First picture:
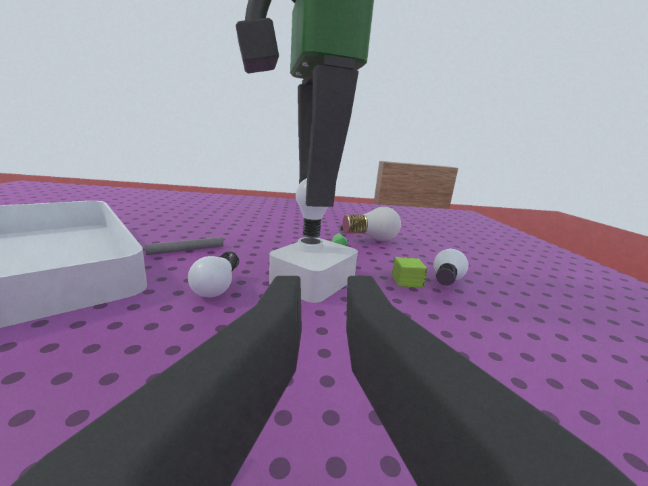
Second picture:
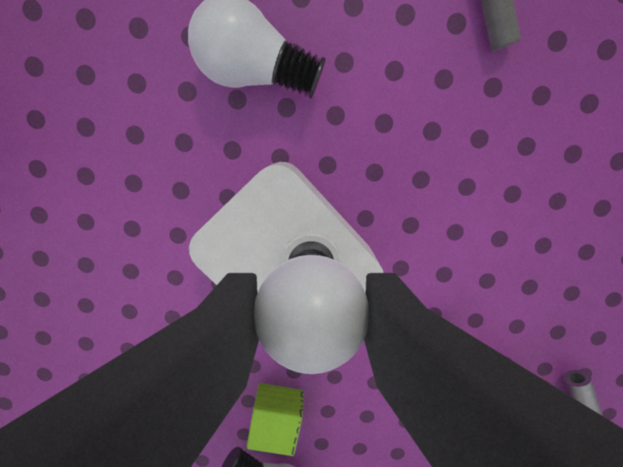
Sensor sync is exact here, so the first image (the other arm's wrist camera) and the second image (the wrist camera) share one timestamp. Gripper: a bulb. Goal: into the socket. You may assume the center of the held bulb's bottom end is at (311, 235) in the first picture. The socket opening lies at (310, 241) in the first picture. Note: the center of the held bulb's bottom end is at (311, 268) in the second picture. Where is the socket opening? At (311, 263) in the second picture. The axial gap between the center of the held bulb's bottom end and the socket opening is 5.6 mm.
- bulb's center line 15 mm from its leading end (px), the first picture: (312, 219)
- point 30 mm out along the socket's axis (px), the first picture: (313, 209)
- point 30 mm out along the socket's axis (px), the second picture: (311, 294)
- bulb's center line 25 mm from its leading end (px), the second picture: (311, 295)
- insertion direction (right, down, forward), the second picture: [0.00, -0.24, 0.97]
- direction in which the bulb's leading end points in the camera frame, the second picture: [0.00, -0.24, 0.97]
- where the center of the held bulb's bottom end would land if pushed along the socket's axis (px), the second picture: (311, 263)
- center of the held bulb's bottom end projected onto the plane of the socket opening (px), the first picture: (310, 240)
